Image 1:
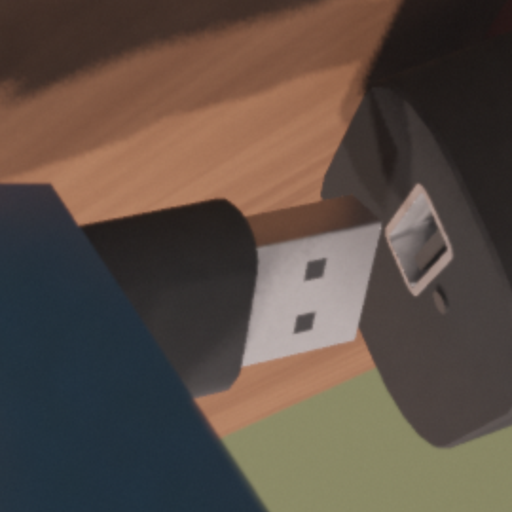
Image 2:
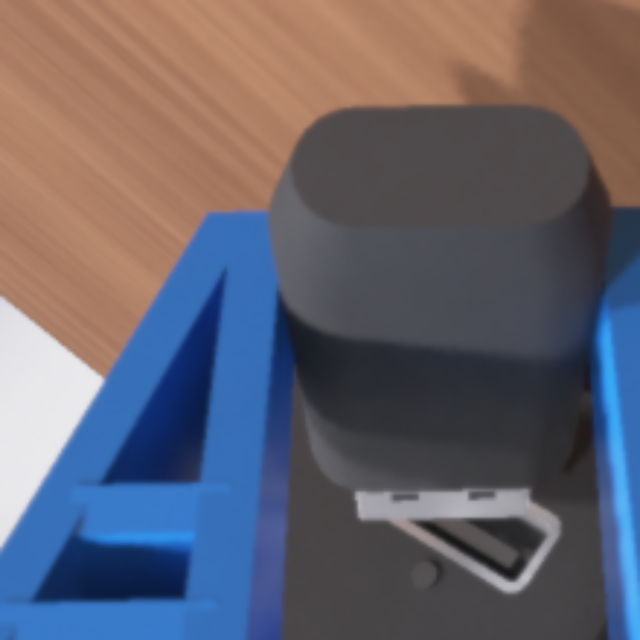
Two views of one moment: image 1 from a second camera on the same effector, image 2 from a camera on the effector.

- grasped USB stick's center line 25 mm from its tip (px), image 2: (442, 368)
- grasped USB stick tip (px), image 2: (443, 488)
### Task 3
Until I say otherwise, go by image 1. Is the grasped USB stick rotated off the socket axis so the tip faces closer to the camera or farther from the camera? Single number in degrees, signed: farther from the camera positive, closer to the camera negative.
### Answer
17
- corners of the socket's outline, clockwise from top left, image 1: (422, 190), (449, 248), (412, 289), (388, 236)
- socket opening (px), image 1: (417, 242)
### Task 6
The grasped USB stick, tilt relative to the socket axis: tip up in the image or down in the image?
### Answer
down
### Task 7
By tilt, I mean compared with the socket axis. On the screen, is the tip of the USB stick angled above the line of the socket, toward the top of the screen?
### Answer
No
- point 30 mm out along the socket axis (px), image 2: (328, 327)
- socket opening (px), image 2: (467, 516)
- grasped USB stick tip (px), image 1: (355, 268)
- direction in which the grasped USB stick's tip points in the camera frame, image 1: [0.94, -0.21, 0.28]
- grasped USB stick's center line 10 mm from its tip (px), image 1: (248, 291)
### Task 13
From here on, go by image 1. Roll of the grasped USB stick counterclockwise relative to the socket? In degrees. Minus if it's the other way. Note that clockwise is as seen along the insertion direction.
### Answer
36
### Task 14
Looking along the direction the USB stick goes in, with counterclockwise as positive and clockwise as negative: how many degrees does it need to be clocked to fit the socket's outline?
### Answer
-36°
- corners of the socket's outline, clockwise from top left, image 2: (422, 450), (554, 526), (514, 585), (383, 505)
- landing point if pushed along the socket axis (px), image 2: (465, 518)
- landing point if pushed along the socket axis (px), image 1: (418, 244)
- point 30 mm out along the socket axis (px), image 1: (78, 368)
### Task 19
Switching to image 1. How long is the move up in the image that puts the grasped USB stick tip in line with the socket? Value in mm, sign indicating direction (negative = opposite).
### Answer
0.2
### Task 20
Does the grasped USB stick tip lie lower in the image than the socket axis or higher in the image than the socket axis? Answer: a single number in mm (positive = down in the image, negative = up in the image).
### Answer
0.2
